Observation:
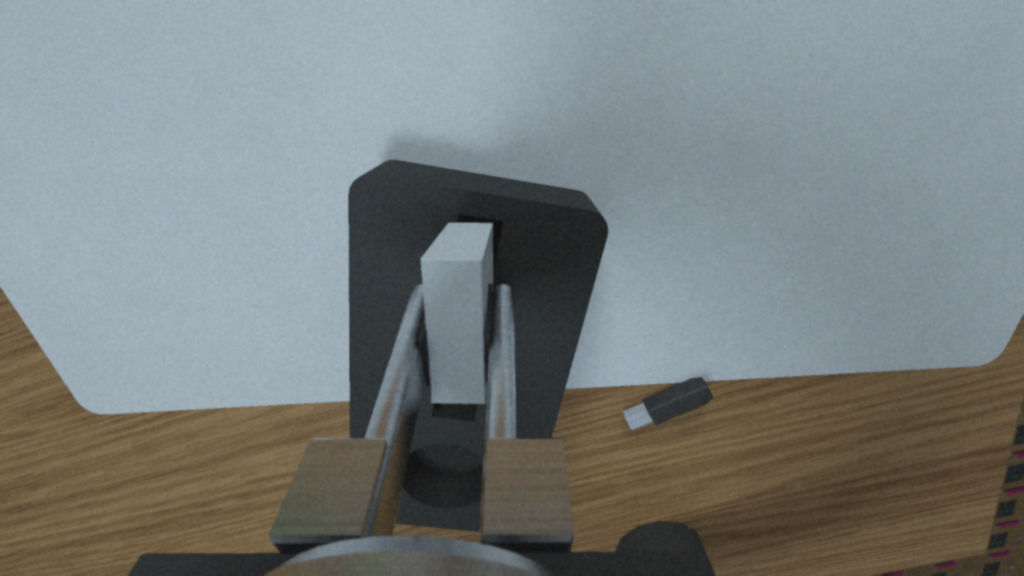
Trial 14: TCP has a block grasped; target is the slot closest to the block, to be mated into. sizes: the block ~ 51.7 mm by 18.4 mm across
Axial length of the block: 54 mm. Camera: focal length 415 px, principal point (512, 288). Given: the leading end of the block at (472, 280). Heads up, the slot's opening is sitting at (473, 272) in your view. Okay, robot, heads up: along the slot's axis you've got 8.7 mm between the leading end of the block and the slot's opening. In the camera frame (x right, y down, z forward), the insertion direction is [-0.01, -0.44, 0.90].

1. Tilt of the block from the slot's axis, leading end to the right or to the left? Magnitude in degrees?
2 deg right

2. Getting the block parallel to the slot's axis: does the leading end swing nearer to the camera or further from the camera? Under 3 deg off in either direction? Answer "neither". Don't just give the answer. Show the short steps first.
Leading end at (472, 280)
50 mm back along its center line: (456, 331)
If it were straight, that would be at (460, 343)
The difference has a component of 11.2 px nearer to the camera
At about 2.54 px/mm, that's 11.2 / 2.54 = 4.4 mm
Its tail end leans asin(4.4 / 50) = 5° that way, so its leading end points further from the camera
Answer: nearer

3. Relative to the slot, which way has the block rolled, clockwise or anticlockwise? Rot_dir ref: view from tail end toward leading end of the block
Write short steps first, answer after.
Across its leading end, its midline runs from (451, 280) to (493, 281)
Matched to the slot, that would run from (451, 277) to (492, 284)
So it's rolled about 9° anticlockwise
Answer: anticlockwise
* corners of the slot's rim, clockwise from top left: (458, 213), (503, 221), (486, 324), (446, 319)
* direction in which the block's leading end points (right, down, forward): [0.01, -0.35, 0.94]
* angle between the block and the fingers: 16 deg
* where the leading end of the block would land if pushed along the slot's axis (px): (473, 273)
